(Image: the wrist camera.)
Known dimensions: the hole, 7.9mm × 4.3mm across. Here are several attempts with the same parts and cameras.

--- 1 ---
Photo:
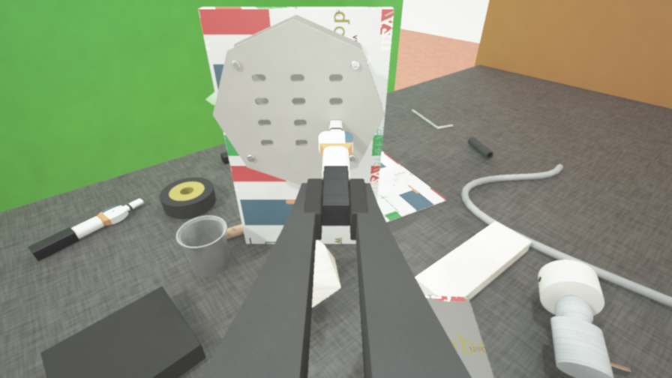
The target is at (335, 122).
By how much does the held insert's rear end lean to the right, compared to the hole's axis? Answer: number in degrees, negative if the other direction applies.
0
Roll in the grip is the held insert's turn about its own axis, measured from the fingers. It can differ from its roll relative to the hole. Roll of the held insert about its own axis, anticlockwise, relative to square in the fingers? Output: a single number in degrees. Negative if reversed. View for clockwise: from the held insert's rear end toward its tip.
0
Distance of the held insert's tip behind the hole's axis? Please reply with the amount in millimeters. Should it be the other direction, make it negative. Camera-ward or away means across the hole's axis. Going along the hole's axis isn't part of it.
0
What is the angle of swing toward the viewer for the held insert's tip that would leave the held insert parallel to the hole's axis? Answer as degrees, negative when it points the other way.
0
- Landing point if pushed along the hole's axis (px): (335, 122)

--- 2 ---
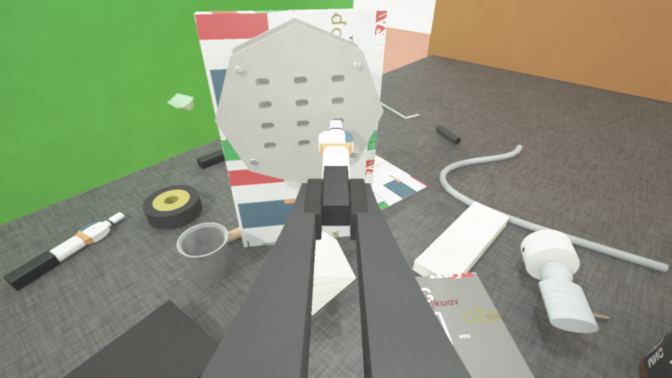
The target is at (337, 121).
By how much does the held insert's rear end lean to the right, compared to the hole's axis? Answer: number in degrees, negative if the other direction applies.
-8
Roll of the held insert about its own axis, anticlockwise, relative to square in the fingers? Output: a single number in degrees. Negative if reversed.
0
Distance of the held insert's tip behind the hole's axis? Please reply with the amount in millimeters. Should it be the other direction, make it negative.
-3
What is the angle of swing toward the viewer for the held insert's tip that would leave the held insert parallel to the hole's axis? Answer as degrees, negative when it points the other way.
4
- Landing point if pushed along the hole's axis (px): (334, 118)

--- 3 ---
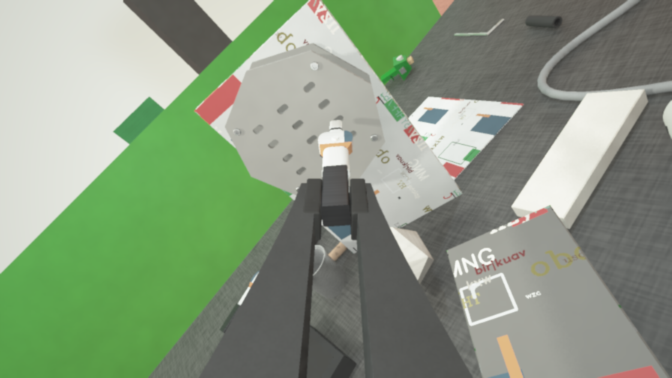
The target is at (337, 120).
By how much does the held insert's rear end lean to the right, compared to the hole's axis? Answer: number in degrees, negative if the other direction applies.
0
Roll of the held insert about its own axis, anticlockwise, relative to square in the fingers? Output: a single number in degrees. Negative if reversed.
5
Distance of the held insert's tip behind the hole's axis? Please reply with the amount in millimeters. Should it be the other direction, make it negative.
-1
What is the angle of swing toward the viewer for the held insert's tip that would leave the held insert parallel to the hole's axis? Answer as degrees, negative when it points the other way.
1
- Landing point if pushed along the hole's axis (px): (335, 118)

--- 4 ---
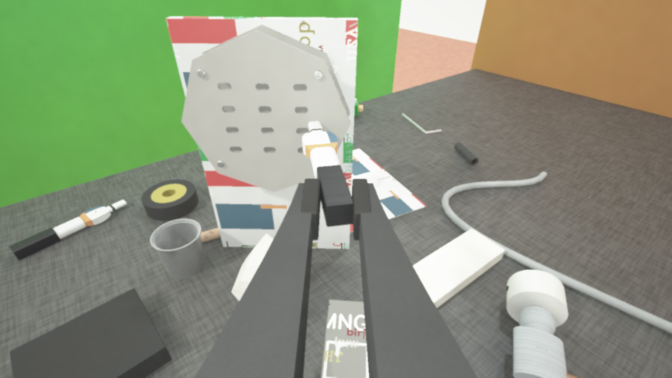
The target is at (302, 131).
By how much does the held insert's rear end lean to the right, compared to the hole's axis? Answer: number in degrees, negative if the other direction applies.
10
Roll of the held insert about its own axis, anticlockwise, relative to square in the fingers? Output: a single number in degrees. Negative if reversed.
0
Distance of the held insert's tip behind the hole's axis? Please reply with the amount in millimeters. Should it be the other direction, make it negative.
-7
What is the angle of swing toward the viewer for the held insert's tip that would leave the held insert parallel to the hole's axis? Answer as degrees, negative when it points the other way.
3
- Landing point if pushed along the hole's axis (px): (314, 123)

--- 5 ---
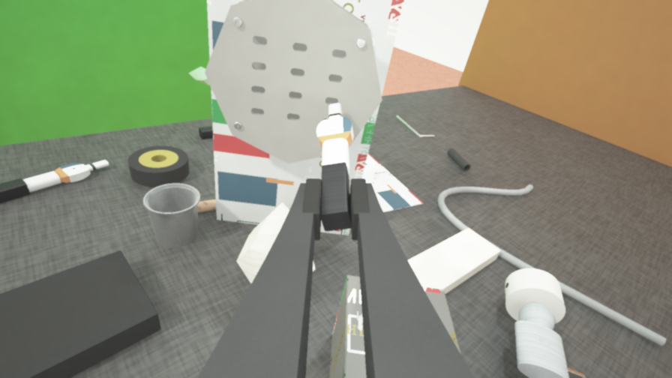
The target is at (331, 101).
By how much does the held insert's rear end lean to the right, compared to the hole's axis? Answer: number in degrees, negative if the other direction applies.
0
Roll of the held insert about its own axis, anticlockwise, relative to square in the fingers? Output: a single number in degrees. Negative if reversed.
10
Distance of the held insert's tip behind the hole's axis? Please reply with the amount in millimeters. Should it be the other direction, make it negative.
2
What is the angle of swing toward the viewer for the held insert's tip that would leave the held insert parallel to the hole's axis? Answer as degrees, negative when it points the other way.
-10
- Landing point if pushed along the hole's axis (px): (334, 103)

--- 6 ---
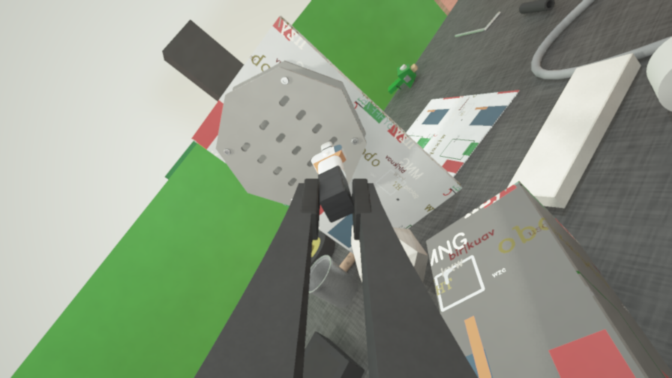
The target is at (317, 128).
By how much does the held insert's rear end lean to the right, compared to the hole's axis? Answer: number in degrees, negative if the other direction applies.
5
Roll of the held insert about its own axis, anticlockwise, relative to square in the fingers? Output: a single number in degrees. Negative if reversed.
25
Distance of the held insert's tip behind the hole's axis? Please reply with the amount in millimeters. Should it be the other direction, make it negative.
4
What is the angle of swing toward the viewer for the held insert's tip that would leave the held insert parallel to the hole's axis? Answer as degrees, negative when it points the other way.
11
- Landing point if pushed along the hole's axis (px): (328, 136)

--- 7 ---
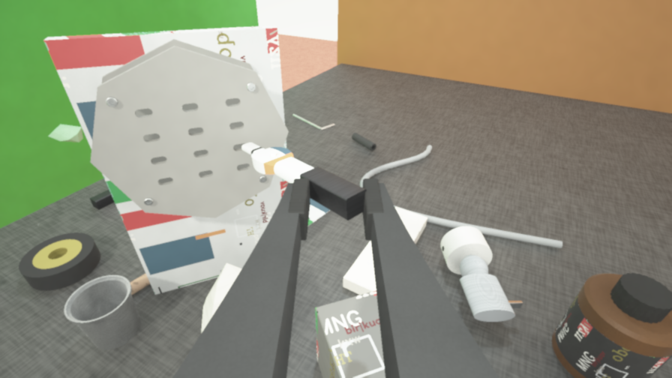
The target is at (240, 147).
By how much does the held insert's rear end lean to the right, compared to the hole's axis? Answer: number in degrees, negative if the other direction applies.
20
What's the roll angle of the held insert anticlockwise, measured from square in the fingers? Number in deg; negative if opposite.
4
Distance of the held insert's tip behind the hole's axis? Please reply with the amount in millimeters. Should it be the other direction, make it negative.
-1
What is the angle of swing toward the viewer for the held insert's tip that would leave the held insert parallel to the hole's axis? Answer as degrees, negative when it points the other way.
2
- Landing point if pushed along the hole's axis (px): (245, 143)

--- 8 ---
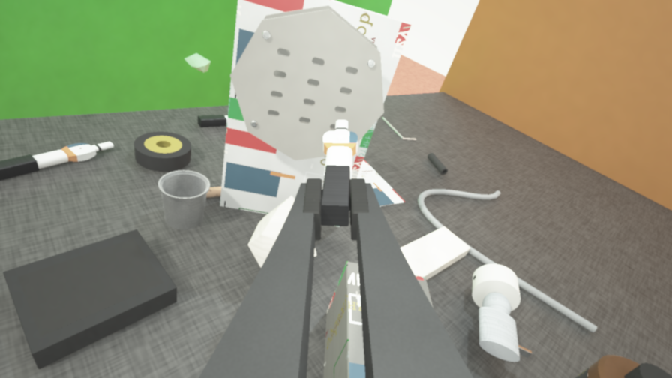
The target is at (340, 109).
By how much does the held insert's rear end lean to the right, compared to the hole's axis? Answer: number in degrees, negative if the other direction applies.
-4
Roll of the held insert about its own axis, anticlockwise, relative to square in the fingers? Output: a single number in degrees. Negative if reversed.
0
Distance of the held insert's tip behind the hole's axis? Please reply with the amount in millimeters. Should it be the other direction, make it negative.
-3
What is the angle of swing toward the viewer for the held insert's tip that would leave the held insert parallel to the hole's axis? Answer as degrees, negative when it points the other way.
1
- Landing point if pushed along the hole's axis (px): (340, 105)
